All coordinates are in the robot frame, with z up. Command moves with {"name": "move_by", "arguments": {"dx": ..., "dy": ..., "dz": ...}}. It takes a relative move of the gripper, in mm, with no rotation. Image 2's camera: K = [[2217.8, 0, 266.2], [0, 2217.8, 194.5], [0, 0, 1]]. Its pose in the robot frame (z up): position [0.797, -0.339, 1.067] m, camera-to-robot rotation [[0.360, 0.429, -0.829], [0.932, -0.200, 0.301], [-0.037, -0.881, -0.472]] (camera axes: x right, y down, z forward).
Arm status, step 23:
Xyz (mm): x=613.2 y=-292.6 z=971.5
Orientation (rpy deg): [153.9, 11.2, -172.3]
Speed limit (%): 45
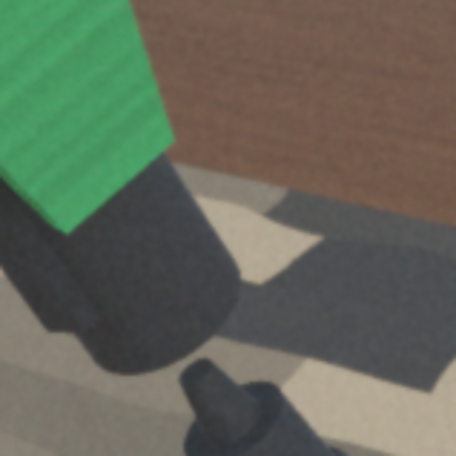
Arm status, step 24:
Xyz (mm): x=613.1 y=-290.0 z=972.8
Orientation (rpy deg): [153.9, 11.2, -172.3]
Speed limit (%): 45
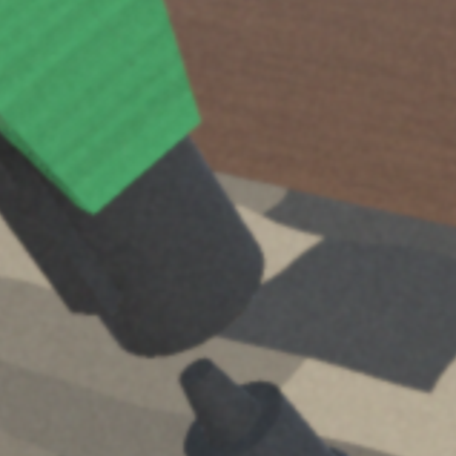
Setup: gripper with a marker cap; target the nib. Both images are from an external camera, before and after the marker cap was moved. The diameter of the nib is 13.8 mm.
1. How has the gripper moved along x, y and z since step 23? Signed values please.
x=-0.1 y=2.6 z=1.3
